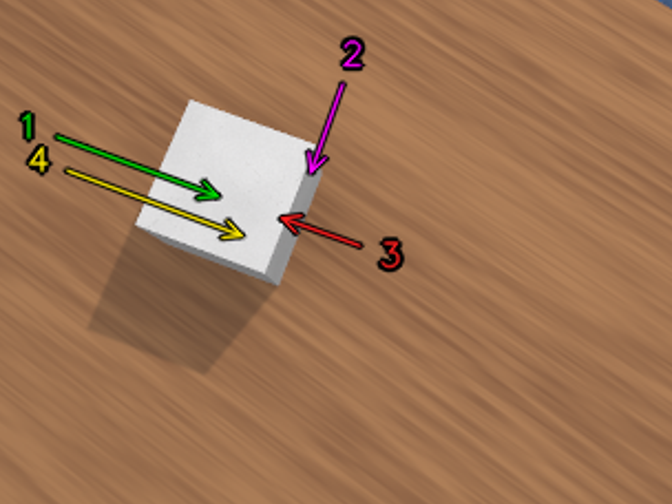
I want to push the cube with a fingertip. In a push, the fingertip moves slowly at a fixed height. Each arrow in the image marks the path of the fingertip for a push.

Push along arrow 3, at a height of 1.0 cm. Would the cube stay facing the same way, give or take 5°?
Yes.

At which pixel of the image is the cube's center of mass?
(236, 197)
